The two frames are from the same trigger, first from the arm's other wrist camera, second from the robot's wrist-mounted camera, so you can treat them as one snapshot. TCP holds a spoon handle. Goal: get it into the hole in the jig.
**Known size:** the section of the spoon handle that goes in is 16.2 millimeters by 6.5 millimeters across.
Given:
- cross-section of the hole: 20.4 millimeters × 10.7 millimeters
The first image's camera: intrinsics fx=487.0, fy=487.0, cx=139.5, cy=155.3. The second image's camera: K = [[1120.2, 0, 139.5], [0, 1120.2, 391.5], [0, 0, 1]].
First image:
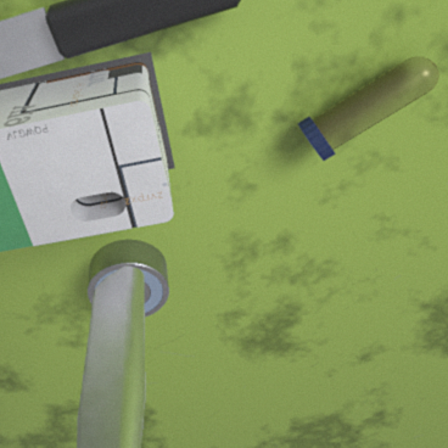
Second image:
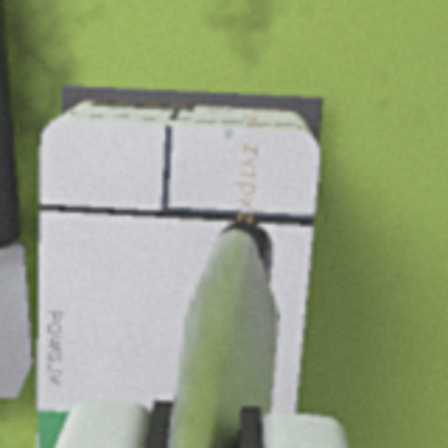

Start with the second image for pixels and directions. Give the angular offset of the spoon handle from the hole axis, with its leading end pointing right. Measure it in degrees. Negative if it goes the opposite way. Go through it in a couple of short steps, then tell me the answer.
Leading end at (246, 277)
50 mm back along its center line: (223, 386)
If it were straight, that would be at (251, 388)
The difference has a component of 28.2 px left
At about 9.63 px/mm, that's 28.2 / 9.63 = 2.9 mm
Its rear end leans asin(2.9 / 50) = 3° that way, so its leading end points right
=> 3
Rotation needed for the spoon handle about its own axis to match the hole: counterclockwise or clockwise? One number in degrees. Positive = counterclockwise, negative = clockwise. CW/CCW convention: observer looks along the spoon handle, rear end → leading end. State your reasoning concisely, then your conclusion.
Across its leading end, its midline runs from (234, 282) to (259, 273)
Matched to the hole, that would run from (233, 276) to (260, 278)
So it's rolled about 24° counterclockwise
=> -24
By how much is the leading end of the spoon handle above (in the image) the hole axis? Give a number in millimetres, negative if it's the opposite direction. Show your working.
Leading end at (246, 277), hole at (241, 277)
Gap along the axis ≈ 39.0 mm
Pushed straight in, it lands at (244, 227)
Its miss has a component of 49.3 px up in the image
Scale that way ≈ 5.47 px/mm
Offset = 49.3 / 5.47 = 9.0 mm
=> 9.0
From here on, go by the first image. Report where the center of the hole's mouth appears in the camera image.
(98, 206)
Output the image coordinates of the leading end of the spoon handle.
(119, 275)
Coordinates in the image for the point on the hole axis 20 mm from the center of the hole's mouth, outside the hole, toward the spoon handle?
(94, 241)
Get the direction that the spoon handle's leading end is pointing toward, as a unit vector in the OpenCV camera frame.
[0.00, -0.42, 0.91]
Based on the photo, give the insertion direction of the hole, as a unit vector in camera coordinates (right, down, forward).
[-0.01, -0.47, 0.88]
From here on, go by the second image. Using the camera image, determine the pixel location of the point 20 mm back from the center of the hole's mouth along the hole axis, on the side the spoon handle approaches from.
(242, 304)
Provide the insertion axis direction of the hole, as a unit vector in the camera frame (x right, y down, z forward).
[0.08, -0.33, 0.94]
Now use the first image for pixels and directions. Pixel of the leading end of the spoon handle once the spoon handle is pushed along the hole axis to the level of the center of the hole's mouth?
(122, 202)
